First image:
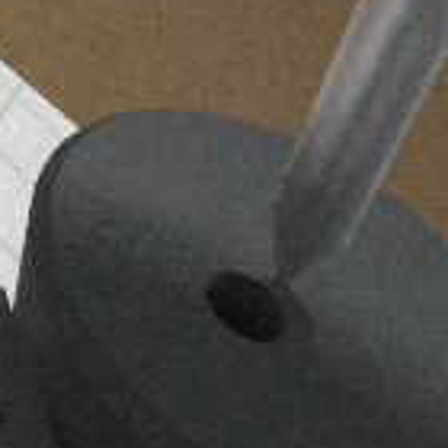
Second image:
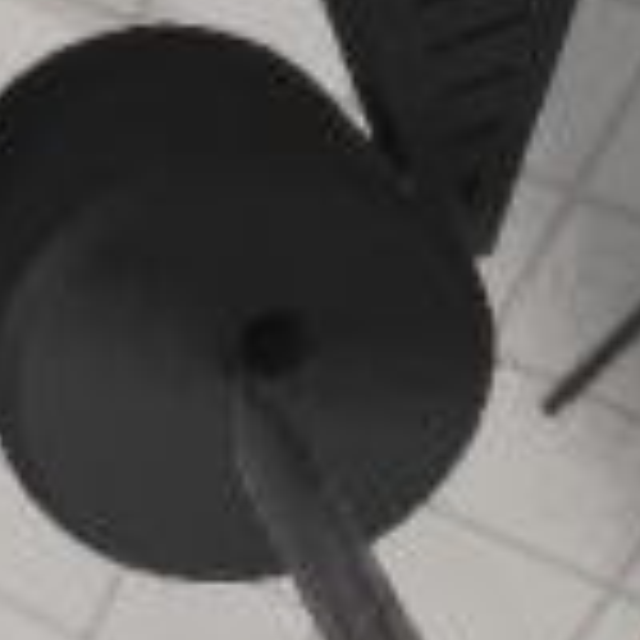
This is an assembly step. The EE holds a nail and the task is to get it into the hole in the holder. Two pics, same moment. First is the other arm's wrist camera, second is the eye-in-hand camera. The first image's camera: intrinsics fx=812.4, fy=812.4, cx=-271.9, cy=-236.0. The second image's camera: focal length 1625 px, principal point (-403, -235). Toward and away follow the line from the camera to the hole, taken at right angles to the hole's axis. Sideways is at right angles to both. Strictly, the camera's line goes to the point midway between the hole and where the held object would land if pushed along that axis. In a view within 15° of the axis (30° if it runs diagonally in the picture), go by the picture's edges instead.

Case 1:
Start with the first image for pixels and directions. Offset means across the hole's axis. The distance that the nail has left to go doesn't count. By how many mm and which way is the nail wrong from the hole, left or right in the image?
1.4 mm right
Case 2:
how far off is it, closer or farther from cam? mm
farther, 3.5 mm
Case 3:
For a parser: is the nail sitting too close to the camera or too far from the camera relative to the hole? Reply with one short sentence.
It is too far from the camera.
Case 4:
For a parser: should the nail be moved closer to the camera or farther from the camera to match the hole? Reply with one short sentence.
It should be moved closer to the camera.
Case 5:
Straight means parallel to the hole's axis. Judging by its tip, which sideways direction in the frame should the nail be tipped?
Right
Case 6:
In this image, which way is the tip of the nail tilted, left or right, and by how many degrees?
Left, 2 degrees
